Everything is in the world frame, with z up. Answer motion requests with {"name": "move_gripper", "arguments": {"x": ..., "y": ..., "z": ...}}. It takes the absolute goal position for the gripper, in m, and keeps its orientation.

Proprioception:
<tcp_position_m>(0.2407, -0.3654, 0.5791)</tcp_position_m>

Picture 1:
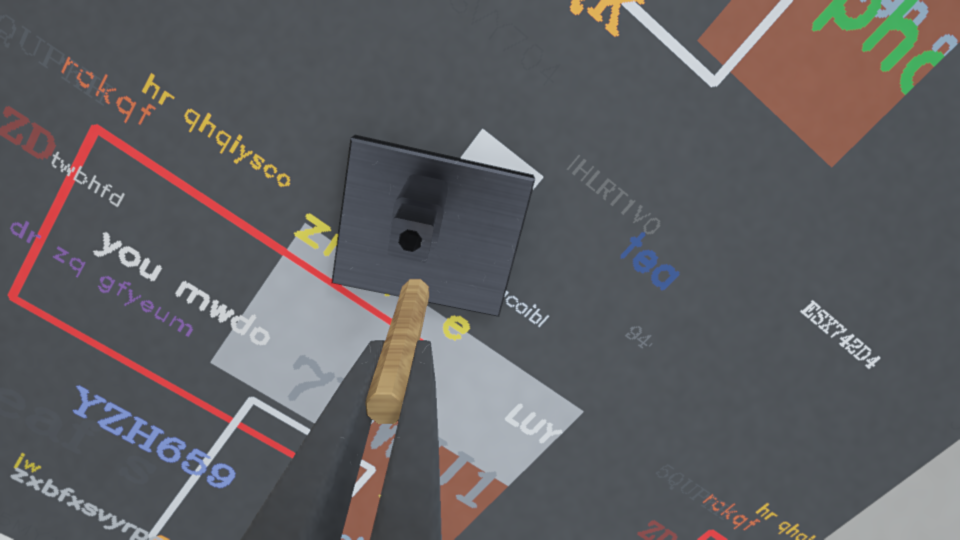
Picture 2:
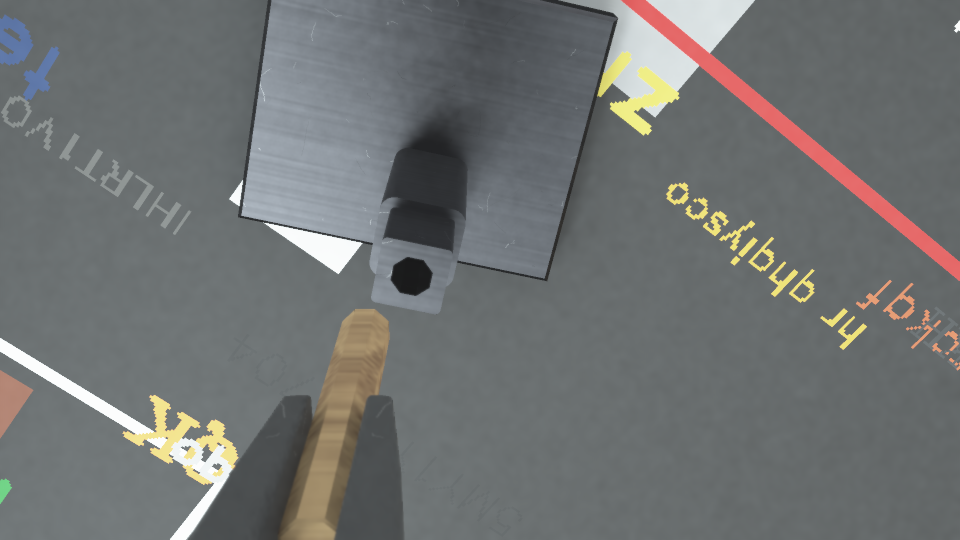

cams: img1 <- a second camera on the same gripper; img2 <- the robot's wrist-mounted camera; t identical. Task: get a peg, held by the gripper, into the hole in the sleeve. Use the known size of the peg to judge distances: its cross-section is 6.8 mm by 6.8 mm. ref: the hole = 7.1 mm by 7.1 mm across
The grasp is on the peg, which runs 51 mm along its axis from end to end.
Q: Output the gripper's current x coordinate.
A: 0.2407 m
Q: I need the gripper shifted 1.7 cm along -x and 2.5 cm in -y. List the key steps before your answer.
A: Now at (0.2407, -0.3654, 0.5791)
Move by (-0.0170, -0.0250, 0.0000)
x: 0.2407 - 0.0170 = 0.2237
y: -0.3654 - 0.0250 = -0.3904
z: 0.5791 + 0.0000 = 0.5791
So: {"name": "move_gripper", "arguments": {"x": 0.2237, "y": -0.3904, "z": 0.5791}}
